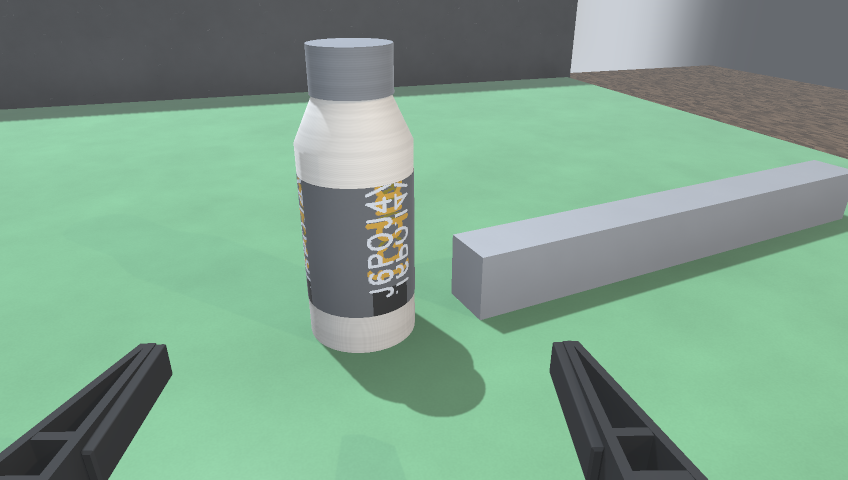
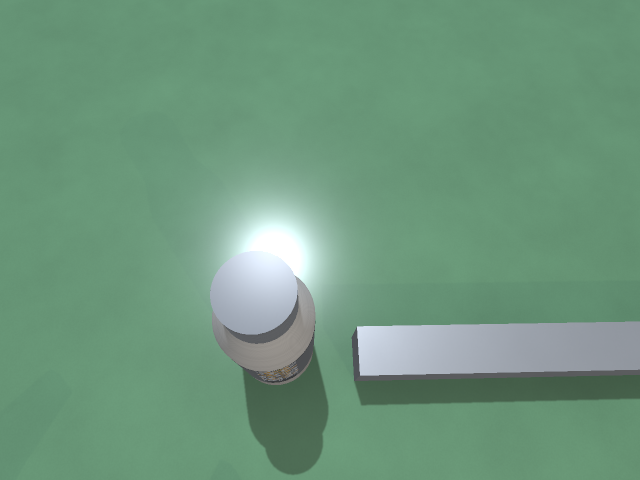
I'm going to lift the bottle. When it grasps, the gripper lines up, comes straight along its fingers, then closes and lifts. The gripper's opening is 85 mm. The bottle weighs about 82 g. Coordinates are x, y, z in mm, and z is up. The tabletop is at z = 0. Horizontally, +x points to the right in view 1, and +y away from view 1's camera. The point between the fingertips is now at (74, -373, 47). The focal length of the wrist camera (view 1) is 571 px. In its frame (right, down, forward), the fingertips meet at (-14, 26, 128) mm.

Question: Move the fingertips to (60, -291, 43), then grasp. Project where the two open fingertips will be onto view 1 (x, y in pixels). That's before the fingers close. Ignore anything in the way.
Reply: (224, 226) and (463, 225)

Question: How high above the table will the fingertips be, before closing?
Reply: 43 mm

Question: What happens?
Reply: It's held firmly, and lifts cleanly.

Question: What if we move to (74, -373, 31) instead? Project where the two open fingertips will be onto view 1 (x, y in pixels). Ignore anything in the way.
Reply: (183, 414) and (544, 412)

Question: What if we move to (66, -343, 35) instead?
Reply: (192, 327) and (497, 326)

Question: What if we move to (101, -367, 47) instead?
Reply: (298, 343) and (662, 341)

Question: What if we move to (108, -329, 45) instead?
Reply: (345, 272) and (633, 271)
